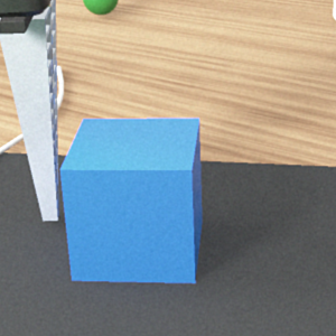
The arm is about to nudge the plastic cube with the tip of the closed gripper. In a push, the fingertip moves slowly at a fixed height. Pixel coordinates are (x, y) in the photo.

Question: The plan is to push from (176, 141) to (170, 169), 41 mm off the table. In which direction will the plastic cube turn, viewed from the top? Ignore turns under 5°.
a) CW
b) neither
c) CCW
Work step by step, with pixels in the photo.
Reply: In the photo, it goes mostly down.
The center of mass is at (137, 197). Projected to the push's height, it's at (135, 179).
The push's line passes right of the center of mass.
Pushing down, right of the center of mass, turns it clockwise.
Answer: a
